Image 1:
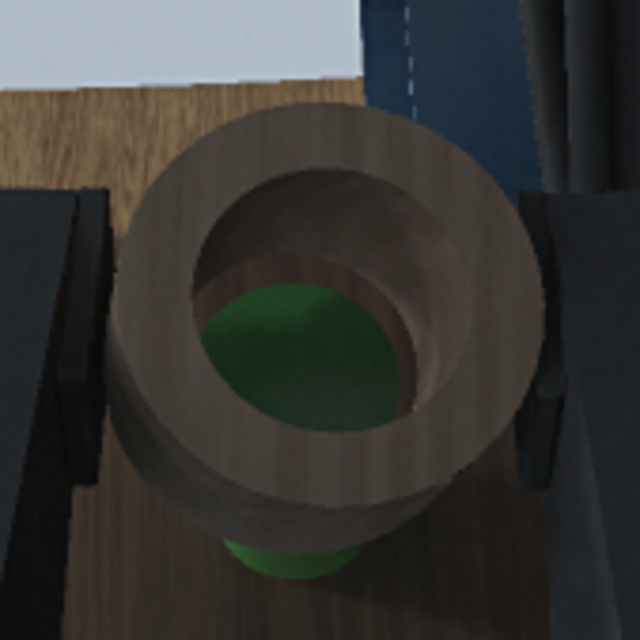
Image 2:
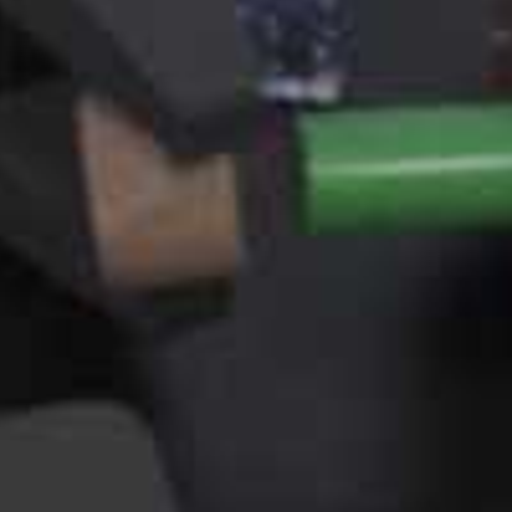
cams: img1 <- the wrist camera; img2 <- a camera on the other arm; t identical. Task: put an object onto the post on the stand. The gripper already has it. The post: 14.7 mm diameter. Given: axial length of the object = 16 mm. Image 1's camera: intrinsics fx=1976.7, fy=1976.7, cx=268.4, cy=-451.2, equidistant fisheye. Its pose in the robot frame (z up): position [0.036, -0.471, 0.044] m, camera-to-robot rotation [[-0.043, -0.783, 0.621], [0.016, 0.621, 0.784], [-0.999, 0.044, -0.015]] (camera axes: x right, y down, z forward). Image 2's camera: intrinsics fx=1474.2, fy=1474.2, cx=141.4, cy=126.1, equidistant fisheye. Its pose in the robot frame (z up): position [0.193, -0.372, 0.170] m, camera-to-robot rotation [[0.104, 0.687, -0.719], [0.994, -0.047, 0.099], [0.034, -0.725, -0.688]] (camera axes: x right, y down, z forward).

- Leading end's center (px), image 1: [294, 369]
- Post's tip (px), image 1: [293, 382]
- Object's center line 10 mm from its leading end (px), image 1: [317, 328]
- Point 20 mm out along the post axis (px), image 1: [291, 301]
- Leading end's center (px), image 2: [226, 172]
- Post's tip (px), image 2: [296, 175]
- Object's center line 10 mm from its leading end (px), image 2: [145, 184]
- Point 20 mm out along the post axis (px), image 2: [132, 184]
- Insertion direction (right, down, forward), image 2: [0.99, -0.05, 0.10]
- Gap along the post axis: 8 mm
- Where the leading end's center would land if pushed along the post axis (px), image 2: [294, 168]
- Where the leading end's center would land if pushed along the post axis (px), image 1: [295, 399]

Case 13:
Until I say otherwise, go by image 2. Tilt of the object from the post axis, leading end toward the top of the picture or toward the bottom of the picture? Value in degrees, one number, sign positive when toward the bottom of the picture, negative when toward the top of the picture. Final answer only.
-6

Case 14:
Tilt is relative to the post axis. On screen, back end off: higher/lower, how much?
Lower, 6°

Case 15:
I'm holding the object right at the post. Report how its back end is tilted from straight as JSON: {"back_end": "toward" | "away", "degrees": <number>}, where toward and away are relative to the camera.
{"back_end": "away", "degrees": 6}

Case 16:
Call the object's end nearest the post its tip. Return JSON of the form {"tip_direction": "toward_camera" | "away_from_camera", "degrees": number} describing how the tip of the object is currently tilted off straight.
{"tip_direction": "toward_camera", "degrees": 6}

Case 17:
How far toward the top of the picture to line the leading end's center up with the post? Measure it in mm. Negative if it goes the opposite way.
-1

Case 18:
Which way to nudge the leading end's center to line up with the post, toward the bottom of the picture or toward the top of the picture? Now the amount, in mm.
1 mm down

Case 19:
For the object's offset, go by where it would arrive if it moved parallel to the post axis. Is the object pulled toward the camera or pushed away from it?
pushed

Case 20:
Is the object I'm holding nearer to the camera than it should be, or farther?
It's farther than it should be.

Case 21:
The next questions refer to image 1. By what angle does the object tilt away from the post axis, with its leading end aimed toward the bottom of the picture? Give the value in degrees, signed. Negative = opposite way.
0
